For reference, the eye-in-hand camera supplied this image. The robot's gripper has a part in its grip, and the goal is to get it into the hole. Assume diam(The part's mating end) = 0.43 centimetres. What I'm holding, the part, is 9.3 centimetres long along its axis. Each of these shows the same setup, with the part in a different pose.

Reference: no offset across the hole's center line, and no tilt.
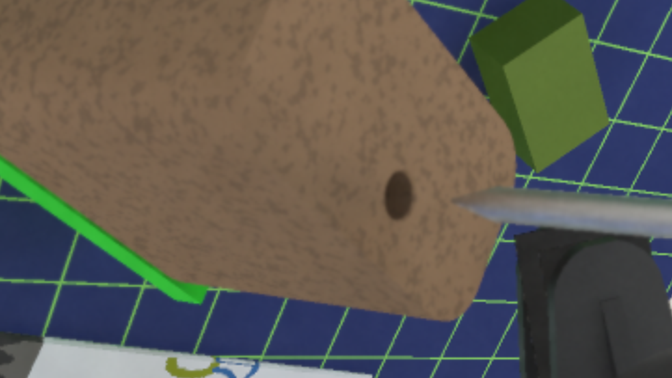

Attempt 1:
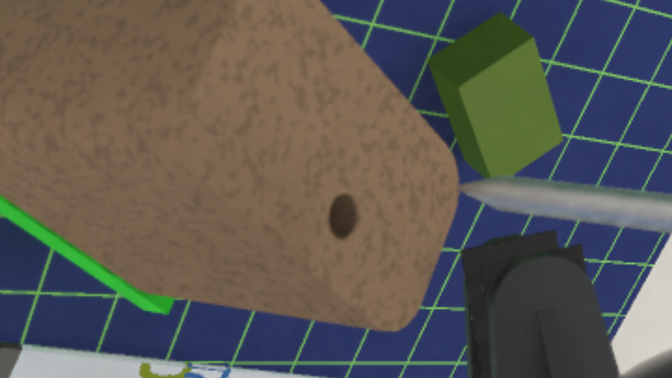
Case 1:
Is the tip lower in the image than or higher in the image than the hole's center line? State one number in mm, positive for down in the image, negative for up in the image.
-5.0
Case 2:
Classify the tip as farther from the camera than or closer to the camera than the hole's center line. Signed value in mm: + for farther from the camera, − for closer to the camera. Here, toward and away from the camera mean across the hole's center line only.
-4.6
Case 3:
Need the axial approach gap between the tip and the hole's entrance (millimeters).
21.2

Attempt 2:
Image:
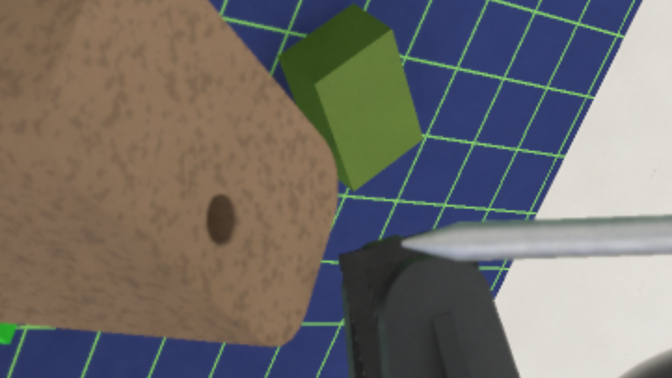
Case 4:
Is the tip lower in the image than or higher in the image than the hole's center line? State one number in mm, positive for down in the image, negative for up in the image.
+1.9
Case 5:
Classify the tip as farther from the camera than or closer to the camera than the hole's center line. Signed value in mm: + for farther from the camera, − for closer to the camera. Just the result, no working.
-2.5
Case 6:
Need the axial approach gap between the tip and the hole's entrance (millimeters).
25.9

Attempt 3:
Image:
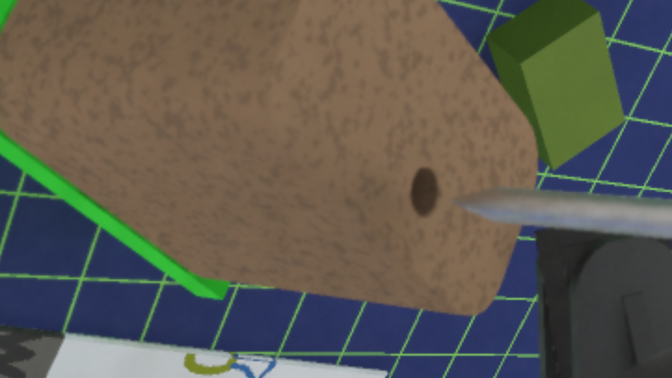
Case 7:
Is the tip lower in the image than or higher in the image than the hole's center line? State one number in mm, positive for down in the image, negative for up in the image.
+0.8
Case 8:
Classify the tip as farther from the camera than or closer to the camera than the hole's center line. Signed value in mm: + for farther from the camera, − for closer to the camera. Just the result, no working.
-3.0
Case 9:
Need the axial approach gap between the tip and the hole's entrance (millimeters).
6.1

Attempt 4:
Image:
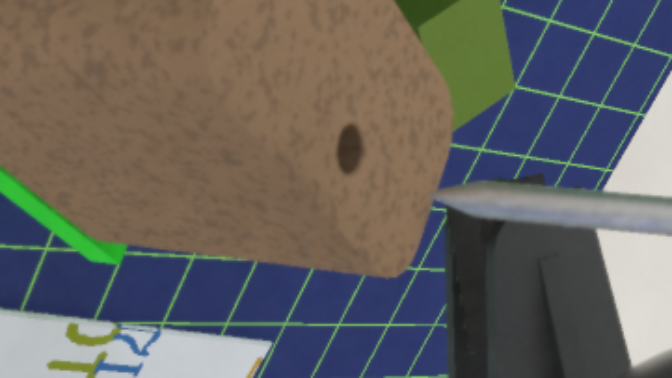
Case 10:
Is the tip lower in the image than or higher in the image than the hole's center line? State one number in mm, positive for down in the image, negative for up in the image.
+4.6
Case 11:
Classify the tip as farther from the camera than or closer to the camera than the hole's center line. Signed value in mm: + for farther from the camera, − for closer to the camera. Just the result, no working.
-1.9
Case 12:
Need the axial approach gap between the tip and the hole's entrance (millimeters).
12.4

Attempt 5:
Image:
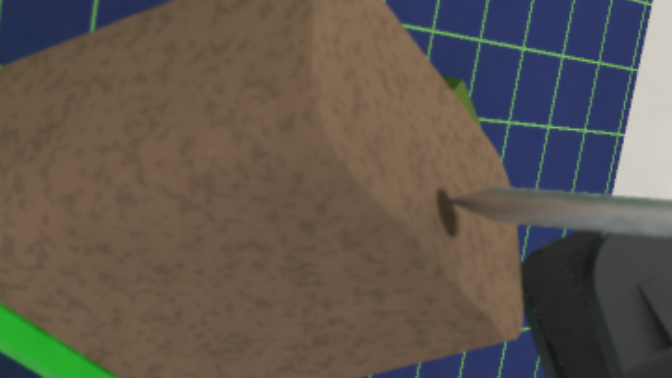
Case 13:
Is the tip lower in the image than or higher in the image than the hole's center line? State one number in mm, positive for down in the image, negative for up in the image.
-1.3
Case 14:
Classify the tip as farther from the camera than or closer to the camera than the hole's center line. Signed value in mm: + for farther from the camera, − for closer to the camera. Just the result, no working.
+1.6
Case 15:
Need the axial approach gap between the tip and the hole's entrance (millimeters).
0.3

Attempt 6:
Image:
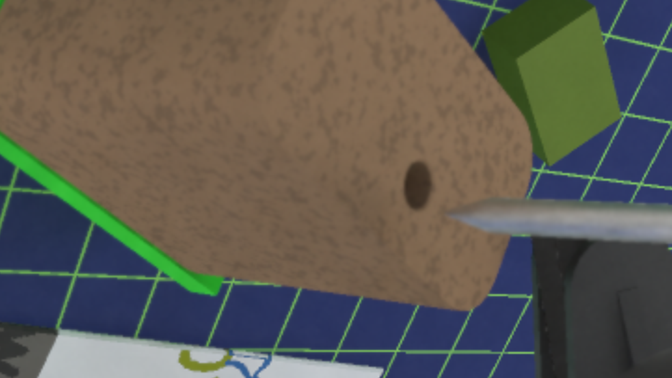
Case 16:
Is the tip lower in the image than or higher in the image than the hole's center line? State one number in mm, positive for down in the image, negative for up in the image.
+3.1
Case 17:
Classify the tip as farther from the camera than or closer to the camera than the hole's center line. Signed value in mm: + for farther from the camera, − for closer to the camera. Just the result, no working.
-3.1
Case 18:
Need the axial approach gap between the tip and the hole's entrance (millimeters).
6.5

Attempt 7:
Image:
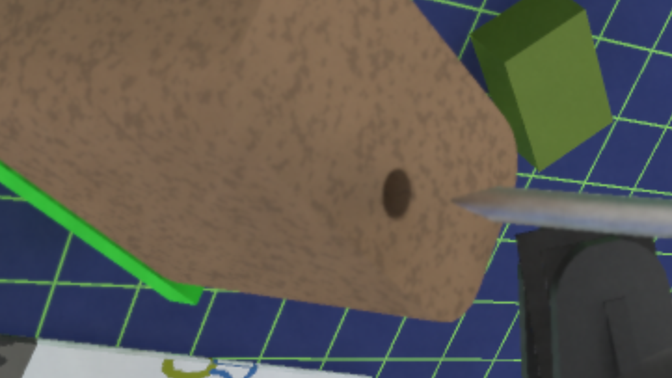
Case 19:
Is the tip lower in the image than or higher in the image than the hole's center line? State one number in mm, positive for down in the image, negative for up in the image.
+0.2
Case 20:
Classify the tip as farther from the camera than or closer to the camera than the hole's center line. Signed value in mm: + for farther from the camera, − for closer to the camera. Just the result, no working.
+3.4
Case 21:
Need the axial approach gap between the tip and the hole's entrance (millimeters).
5.7
